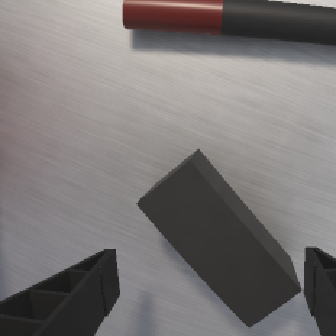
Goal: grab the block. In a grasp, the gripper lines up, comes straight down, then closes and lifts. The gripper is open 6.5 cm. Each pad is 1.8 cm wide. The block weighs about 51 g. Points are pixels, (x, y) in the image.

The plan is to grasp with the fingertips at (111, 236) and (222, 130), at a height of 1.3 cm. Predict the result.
It's held firmly, and lifts cleanly.
